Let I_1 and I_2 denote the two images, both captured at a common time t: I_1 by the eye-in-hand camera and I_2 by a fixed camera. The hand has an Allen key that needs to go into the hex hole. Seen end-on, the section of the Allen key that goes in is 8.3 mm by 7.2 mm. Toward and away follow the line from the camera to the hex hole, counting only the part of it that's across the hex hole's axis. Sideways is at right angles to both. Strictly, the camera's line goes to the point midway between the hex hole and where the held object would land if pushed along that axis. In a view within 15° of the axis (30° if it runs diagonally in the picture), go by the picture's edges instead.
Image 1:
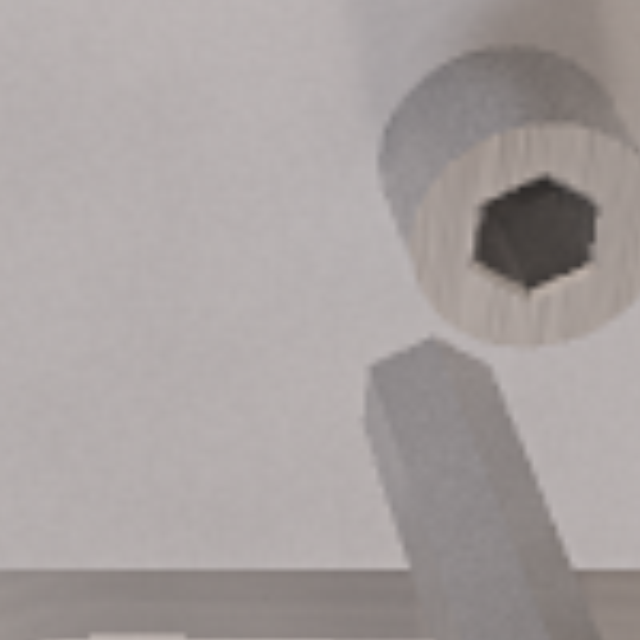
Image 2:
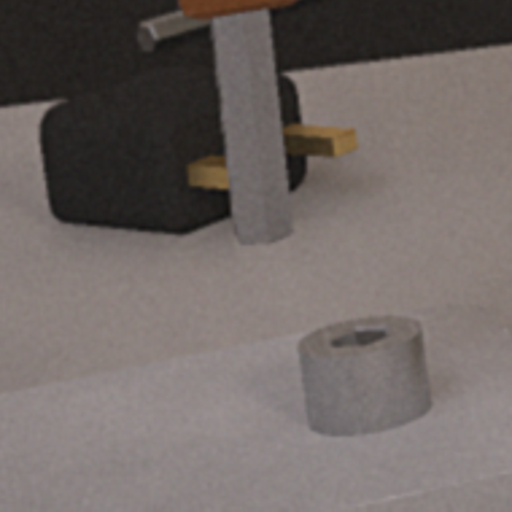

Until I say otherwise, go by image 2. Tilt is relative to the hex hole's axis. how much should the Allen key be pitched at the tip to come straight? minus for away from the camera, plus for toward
+2°
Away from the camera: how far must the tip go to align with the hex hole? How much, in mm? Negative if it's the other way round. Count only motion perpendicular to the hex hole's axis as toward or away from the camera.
2.0
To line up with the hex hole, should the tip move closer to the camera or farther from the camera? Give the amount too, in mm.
farther, 2.0 mm
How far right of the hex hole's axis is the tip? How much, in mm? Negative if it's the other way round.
-10.5
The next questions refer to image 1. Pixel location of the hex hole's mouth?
(539, 237)
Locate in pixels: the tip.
(424, 389)
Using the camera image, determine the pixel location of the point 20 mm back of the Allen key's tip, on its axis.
(506, 614)
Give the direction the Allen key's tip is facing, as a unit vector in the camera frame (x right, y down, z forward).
[-0.04, -0.43, 0.90]
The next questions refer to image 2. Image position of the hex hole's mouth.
(359, 336)
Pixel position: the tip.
(264, 236)
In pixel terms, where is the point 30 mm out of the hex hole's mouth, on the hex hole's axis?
(330, 119)
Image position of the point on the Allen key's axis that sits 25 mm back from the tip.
(243, 54)
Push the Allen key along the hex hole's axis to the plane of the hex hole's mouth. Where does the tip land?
(280, 354)
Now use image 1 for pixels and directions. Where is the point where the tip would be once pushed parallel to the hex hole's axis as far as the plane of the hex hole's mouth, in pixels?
(372, 248)
